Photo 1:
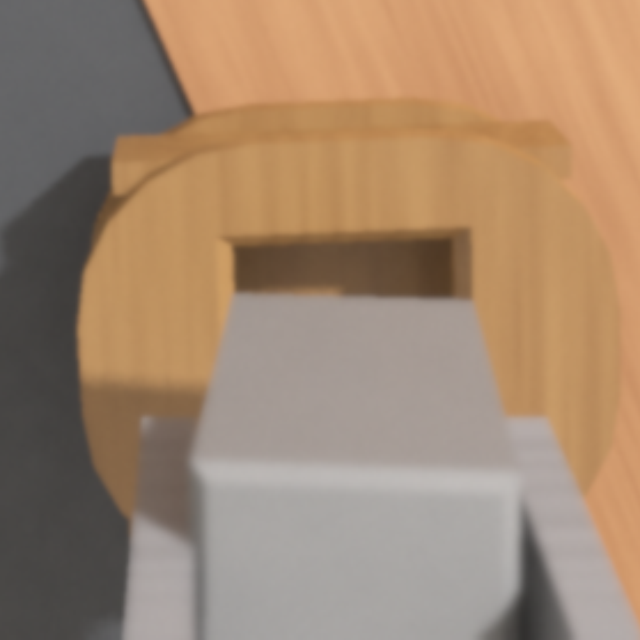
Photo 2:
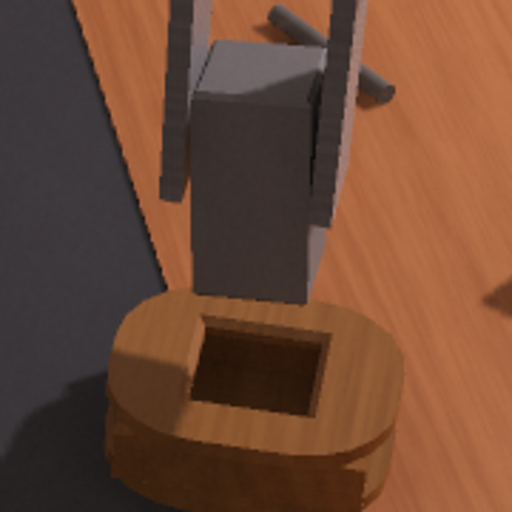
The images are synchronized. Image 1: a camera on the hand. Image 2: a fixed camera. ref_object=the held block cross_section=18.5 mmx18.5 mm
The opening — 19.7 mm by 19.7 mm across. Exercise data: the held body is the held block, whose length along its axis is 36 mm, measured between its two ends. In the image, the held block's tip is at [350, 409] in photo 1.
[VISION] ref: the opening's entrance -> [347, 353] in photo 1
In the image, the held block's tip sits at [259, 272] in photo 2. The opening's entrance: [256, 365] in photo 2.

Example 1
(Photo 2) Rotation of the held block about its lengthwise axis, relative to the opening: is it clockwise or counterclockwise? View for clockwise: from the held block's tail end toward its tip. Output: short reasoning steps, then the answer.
Across its tip, its midline runs from [208, 267] to [311, 277]
Matched to the opening, that would run from [208, 268] to [311, 276]
So it's rolled about 2° clockwise
Answer: Clockwise
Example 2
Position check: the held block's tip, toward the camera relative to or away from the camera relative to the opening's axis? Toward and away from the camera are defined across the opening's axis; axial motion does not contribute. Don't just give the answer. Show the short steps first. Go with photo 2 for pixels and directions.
Photo 2: tip at [259, 272], opening at [256, 365]
Photo 1: tip at [350, 409], opening at [347, 353]
Let g be the gap along the axis, d the offset away from photo 2's camera, and s the offset to the right in photo 2
s ≈ -0.9 mm
In photo 2 it looks 14.7 mm out along the axis: 0.78 g + 0.63 d = 14.7
In photo 1 it looks 4.2 mm out along the axis: 0.38 g - 0.92 d + 0.09 s = 4.2
Solving: g = 16.9 mm, d = 2.3 mm
Answer: Away
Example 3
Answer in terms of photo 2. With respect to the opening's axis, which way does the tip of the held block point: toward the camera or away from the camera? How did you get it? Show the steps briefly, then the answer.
If it were straight, the held block would be seen about 53° from end-on
It's seen about 58° from end-on
Its tail end leans 58 - 53 = 5° away from the camera, so its tip points toward the camera
Answer: Toward
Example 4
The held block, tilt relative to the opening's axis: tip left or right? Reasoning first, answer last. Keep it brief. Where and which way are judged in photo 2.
Tip at [259, 272]
30 mm back along its center line: [261, 103]
If it were straight, that would be at [275, 113]
The difference has a component of 14.9 px left
At about 6.57 px/mm, that's 14.9 / 6.57 = 2.3 mm
Its tail end leans asin(2.3 / 30) = 4° that way, so its tip points right
Answer: Right
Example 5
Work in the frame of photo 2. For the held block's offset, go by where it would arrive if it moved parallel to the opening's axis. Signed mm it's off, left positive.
0.9 mm
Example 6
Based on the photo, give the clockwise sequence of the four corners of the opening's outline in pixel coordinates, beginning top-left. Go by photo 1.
[232, 250], [456, 242], [460, 454], [240, 462]
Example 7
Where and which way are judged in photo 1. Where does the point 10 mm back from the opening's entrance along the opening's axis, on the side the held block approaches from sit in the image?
[357, 400]
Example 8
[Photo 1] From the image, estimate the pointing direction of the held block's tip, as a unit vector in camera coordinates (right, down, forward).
[0.09, -0.07, 0.99]
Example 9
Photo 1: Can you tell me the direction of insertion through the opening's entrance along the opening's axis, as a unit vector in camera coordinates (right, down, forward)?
[0.00, -0.14, 0.99]
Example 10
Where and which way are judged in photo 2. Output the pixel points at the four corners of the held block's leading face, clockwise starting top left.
[218, 240], [319, 250], [302, 305], [198, 295]
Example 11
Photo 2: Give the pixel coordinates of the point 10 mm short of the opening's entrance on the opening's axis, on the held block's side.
[260, 316]
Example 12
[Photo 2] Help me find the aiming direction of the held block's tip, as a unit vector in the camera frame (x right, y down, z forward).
[0.02, 0.76, 0.65]
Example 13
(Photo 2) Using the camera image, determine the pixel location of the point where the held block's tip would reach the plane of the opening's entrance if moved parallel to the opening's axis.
[251, 355]
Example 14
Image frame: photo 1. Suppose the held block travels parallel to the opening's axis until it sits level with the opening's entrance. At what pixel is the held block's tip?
[334, 328]
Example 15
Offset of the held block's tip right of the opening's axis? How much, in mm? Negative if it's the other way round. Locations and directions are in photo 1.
-0.7
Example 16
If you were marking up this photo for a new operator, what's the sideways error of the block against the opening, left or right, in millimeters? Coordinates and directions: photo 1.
Left, 0.7 mm
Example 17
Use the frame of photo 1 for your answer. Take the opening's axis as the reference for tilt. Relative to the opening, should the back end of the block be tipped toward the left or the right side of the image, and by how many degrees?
Toward the right side, 4 degrees
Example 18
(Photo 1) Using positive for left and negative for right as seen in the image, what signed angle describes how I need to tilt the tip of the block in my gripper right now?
4°
